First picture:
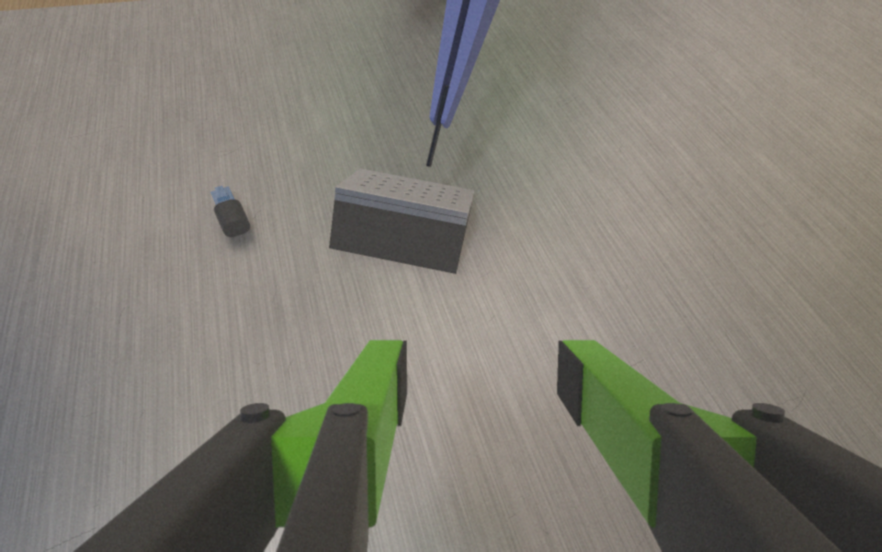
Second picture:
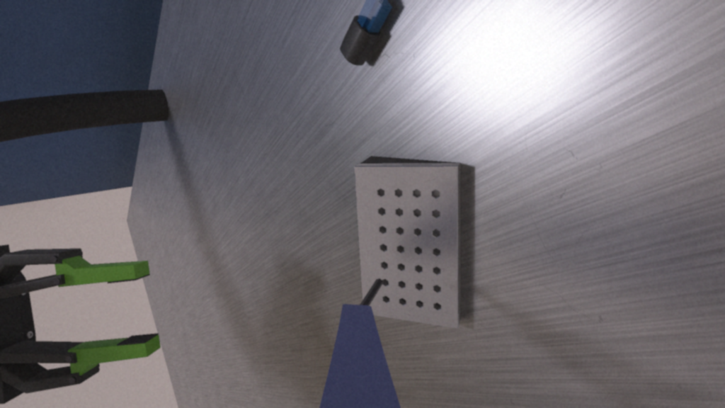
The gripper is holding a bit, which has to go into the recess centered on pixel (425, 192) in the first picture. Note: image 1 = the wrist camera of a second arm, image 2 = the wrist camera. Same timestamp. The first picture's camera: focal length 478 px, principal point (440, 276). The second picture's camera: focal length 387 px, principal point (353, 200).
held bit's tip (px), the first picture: (428, 166)
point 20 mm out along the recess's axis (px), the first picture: (429, 161)
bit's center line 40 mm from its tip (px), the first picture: (444, 98)
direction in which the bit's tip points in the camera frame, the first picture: [-0.25, 0.86, 0.44]
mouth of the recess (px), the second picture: (401, 267)
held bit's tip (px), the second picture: (379, 281)
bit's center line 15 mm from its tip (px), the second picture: (368, 299)
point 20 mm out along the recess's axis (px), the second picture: (388, 284)
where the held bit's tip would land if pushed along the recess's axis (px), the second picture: (391, 266)
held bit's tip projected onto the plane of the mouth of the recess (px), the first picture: (424, 195)

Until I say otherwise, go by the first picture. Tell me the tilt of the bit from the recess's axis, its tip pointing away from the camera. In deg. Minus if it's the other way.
+1

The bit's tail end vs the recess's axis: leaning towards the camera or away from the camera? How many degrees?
towards, 1°

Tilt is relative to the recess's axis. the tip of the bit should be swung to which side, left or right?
right

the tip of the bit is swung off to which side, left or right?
left

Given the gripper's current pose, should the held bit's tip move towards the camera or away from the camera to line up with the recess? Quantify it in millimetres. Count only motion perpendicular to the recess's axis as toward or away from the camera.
away, 5.1 mm

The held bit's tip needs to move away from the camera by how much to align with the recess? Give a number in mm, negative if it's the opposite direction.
+5.1

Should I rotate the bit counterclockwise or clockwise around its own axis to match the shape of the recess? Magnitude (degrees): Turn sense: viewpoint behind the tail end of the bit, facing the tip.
Hard to tell from this view: somewhere between 5° counterclockwise and 39° counterclockwise. A closer look or another angle would help.
